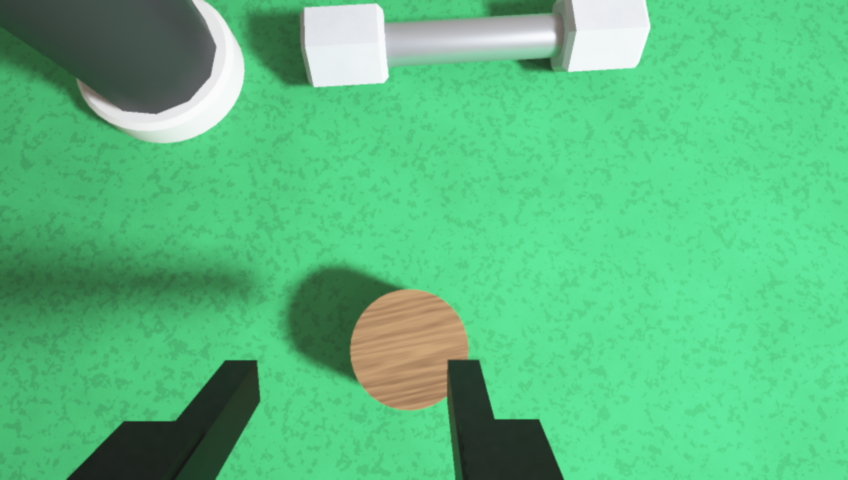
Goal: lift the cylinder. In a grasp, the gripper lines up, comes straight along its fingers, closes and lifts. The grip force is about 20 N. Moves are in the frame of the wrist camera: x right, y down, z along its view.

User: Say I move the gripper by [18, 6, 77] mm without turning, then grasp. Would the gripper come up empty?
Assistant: No
